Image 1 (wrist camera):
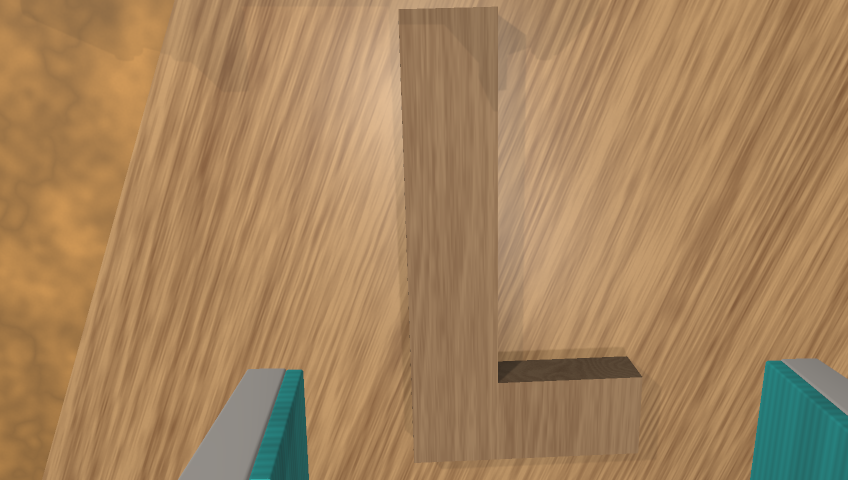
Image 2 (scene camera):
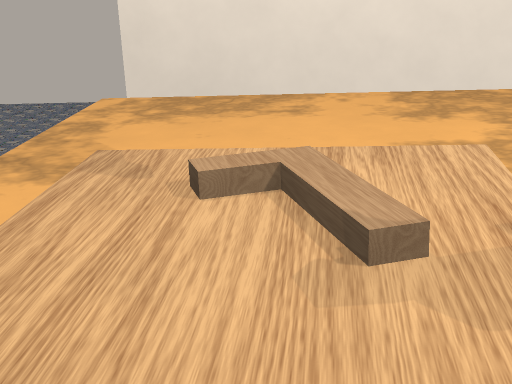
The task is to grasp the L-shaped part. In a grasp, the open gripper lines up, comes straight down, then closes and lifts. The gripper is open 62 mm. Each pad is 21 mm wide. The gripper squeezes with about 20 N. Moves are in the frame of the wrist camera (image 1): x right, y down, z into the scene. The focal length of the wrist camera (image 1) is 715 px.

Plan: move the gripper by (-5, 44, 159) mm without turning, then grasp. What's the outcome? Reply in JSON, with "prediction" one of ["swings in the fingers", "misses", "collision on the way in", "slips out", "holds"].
{"prediction": "collision on the way in"}

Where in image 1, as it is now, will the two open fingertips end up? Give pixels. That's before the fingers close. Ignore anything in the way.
(364, 437) and (536, 434)

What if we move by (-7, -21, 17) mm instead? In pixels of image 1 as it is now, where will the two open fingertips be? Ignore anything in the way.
(280, 277) and (663, 272)

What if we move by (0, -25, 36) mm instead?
(338, 248) and (667, 244)

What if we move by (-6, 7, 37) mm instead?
(304, 422) and (631, 415)

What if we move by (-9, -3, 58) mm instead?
(308, 350) and (591, 345)

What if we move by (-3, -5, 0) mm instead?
(288, 401) and (736, 392)

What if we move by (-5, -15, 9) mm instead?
(286, 319) and (697, 312)

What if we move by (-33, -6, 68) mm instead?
(214, 328) and (481, 324)
